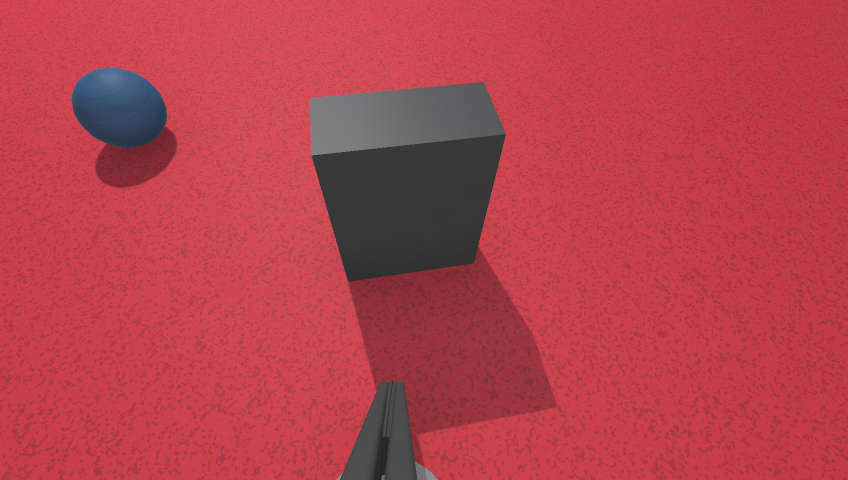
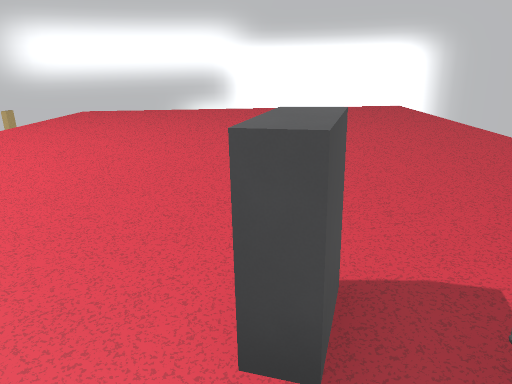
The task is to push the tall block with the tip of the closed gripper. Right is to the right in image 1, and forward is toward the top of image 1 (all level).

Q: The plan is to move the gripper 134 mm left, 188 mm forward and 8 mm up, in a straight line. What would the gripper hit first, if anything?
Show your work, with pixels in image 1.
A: Path of the gripper's tip: (392, 397) to (201, 93)
Height above the table: 15 mm to 23 mm
Nothing is in the way.
Answer: Nothing

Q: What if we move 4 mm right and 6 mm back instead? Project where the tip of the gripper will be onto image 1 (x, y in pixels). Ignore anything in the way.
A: (401, 412)

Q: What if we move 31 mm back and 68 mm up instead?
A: (374, 469)

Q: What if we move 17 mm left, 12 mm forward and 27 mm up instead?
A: (347, 348)

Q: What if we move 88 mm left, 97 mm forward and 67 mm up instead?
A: (183, 112)

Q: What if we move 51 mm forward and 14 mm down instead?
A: (398, 300)
